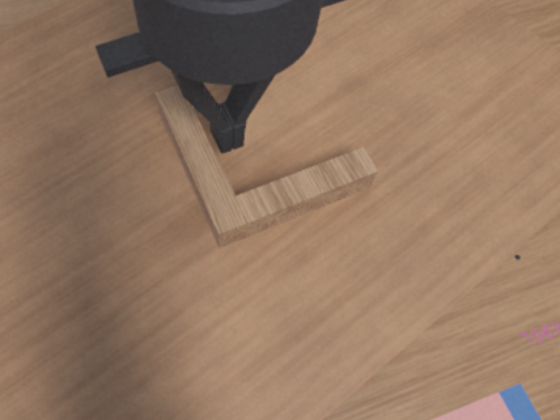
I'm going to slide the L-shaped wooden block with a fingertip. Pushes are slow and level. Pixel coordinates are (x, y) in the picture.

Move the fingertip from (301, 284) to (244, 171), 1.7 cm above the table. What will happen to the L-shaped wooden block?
It slides along with almost no turn.
